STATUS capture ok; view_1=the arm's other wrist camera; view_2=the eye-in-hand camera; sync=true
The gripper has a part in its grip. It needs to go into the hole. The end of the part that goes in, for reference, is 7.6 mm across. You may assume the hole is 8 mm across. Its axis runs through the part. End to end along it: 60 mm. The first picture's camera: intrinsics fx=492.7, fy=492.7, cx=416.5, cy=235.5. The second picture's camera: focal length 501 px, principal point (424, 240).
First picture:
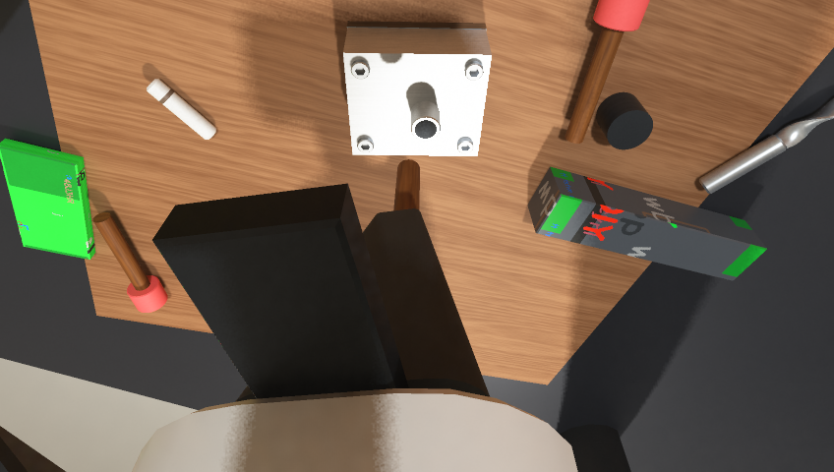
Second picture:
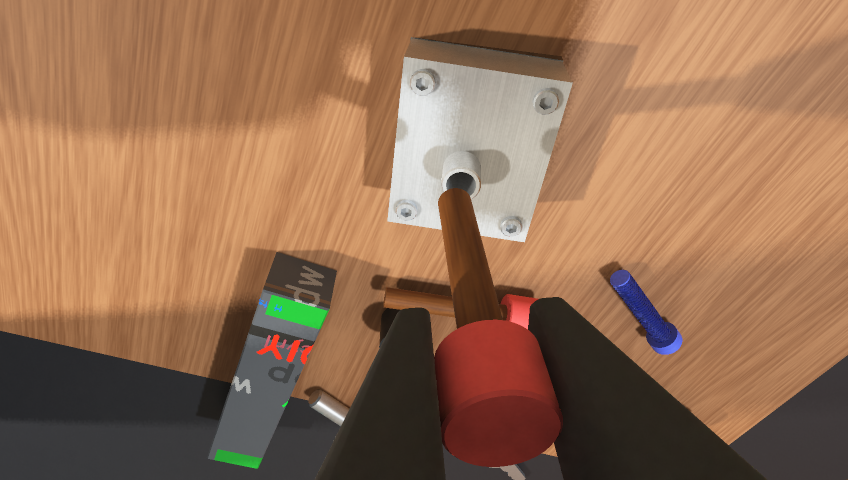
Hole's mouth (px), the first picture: (425, 129)
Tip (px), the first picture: (408, 169)
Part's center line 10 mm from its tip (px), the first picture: (407, 186)
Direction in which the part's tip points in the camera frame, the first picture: [0.02, -0.64, 0.77]
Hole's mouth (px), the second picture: (461, 185)
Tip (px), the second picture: (454, 202)
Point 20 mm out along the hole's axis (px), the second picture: (459, 226)
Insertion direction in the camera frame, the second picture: [0.08, -0.57, 0.81]
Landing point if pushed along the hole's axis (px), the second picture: (457, 164)
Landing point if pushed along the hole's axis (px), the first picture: (408, 134)

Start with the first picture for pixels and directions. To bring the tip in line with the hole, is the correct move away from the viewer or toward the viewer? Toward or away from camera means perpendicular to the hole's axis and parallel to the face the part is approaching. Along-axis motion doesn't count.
Toward

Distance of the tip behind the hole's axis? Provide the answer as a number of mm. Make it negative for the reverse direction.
1.8

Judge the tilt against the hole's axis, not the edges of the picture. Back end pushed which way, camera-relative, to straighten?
Away from the camera.

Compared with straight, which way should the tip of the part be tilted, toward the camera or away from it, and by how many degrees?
Toward the camera, 8°

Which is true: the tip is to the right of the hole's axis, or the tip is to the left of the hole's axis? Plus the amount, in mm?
6.1 mm left

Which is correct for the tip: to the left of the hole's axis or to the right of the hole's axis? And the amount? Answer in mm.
6.1 mm left

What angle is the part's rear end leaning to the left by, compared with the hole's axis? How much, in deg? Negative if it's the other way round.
2

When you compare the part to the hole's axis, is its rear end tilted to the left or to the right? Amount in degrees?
2° left

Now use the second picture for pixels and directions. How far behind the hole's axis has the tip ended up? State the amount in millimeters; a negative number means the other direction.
-6.3
